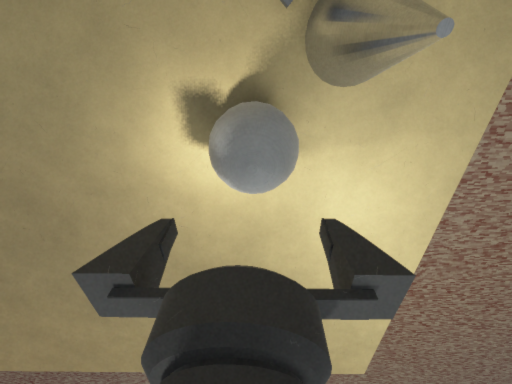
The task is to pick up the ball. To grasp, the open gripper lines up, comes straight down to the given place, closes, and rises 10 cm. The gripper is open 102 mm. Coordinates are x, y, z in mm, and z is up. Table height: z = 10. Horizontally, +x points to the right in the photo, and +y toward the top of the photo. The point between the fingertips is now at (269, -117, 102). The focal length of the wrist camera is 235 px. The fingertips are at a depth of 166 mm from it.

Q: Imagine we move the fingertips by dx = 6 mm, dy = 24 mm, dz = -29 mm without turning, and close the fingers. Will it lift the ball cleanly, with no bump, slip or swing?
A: No
